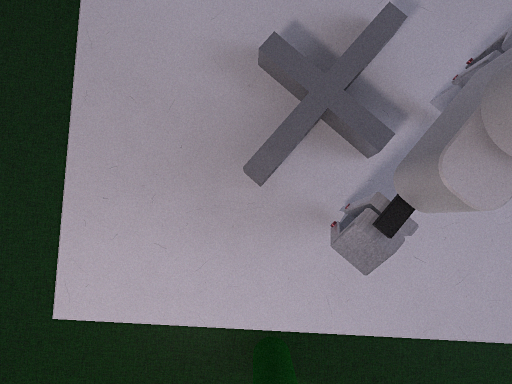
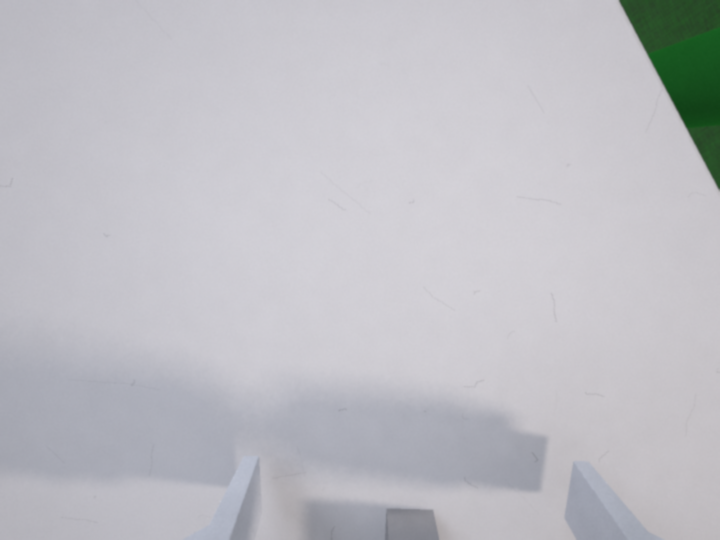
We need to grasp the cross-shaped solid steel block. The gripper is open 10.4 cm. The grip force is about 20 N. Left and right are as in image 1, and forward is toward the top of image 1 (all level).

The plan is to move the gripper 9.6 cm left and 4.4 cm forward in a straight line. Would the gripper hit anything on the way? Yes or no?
Yes
